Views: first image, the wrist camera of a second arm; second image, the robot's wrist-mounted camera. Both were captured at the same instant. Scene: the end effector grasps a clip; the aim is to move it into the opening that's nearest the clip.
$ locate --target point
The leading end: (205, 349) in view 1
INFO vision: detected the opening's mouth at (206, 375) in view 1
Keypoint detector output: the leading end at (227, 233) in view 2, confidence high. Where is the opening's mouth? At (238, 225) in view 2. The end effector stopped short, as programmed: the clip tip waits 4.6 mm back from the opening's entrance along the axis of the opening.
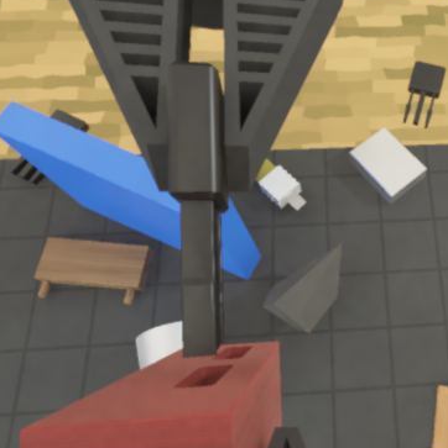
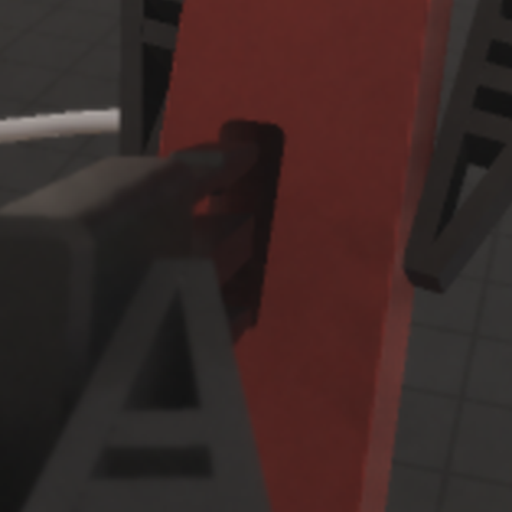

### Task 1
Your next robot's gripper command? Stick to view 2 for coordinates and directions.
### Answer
Twist the clip 6.2° clockwise, as seen from its rear end. Then guide it straight in.
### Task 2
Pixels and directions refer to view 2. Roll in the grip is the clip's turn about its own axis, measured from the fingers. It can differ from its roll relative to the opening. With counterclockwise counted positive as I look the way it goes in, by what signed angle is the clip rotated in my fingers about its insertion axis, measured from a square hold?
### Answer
-1.9°
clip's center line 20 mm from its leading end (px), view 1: (203, 239)
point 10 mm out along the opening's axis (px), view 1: (205, 319)
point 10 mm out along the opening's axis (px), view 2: (210, 249)
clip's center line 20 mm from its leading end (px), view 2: (161, 288)
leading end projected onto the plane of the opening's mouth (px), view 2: (239, 222)
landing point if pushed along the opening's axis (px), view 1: (205, 375)
